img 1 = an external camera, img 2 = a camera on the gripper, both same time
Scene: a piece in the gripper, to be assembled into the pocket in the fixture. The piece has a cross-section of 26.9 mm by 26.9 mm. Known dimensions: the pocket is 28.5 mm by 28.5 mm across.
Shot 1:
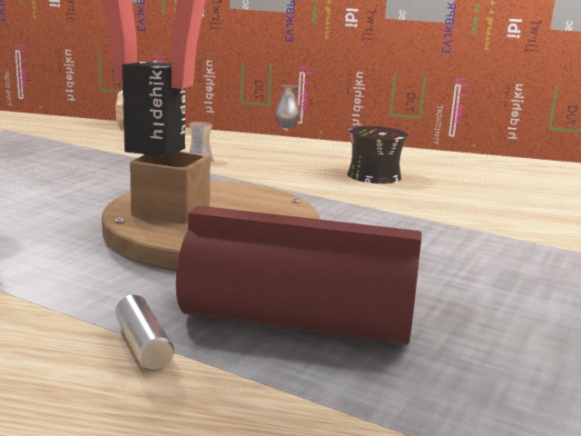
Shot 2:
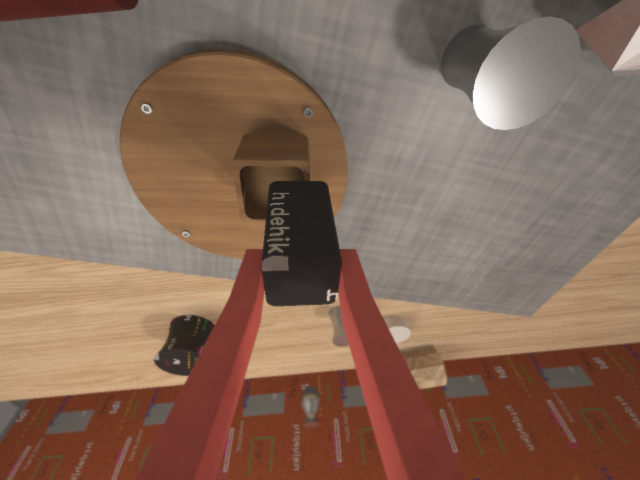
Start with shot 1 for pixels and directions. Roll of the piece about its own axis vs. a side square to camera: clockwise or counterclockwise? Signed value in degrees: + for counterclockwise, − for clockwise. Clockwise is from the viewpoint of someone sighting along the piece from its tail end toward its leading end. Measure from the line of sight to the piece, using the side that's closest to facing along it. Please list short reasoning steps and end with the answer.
Across its leading end, its midline runs from (133, 147) to (177, 152)
Square to the camera, that would run from (130, 150) to (179, 150)
So it's rolled about 28° clockwise
Answer: -28

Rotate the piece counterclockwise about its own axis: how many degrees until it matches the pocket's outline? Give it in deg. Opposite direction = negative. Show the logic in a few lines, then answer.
Across its leading end, its midline runs from (133, 147) to (177, 152)
Matched to the pocket, that would run from (133, 147) to (177, 152)
So it's rolled about 0°
Answer: 0

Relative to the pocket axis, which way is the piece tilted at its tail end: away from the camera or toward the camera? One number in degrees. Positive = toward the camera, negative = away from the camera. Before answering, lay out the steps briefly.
If it were straight, the piece would be seen about 75° from end-on
It's seen about 79° from end-on
Its tail end leans 79 - 75 = 4° away from the camera, so its leading end points toward the camera
Answer: -4

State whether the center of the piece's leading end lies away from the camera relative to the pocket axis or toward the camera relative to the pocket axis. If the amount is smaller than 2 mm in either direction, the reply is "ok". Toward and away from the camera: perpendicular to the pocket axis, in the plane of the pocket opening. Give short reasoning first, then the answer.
Shot 1: leading end at (155, 150), pocket at (171, 158)
Shot 2: leading end at (298, 205), pocket at (273, 194)
Let g be the gap along the axis, d the offset away from shot 1's camera, and s the offset to the right in shot 1
s ≈ -8.5 mm
In shot 1 it looks 4.7 mm out along the axis: 0.96 g + 0.26 d = 4.7
In shot 2 it looks 12.6 mm across the axis (right is positive): 0.61 d - 0.79 s = 12.6
Solving: g = 2.3 mm, d = 9.6 mm
Answer: away

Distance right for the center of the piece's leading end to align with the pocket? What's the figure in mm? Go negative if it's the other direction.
8.5

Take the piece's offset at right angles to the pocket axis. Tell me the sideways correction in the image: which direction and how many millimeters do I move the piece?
Right, 8.5 mm

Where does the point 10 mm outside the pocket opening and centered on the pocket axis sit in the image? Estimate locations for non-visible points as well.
(171, 140)

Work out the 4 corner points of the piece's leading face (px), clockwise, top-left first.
(121, 152), (145, 143), (187, 148), (166, 156)

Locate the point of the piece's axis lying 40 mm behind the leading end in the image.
(154, 77)

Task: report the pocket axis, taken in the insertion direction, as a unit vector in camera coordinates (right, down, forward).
[-0.05, 0.94, 0.33]

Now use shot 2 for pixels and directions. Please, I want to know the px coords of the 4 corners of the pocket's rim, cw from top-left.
(237, 165), (303, 166), (303, 219), (245, 219)

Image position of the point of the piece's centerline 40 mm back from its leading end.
(301, 268)

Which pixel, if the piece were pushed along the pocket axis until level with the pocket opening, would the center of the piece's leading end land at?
(298, 203)

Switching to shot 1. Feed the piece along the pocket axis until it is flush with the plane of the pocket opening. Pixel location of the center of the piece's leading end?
(155, 153)
